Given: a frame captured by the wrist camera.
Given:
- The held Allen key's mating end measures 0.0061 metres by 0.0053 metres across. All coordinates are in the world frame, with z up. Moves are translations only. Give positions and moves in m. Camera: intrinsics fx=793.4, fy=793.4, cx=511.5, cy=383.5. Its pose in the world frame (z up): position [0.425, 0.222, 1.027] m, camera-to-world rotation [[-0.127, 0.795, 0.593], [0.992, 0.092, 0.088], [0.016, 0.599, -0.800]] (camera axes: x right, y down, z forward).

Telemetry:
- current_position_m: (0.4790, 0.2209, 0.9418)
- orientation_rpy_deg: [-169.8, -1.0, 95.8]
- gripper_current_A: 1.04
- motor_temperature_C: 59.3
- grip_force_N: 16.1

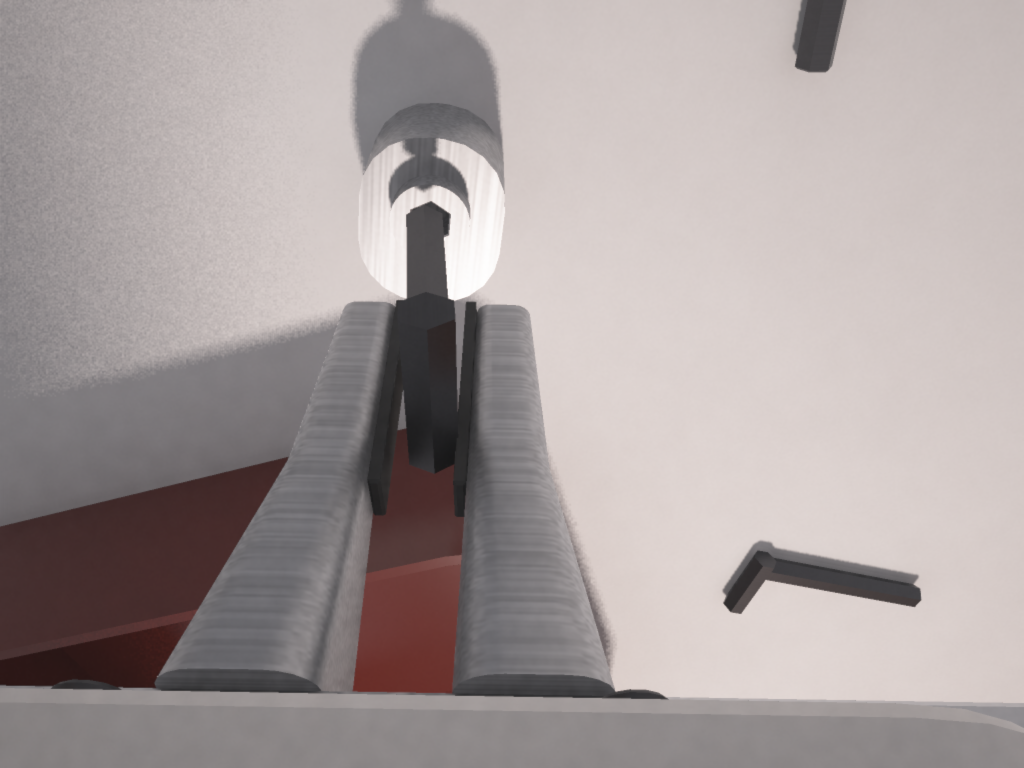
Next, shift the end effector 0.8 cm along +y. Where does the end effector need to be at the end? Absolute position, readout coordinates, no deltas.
(0.4790, 0.2289, 0.9418)
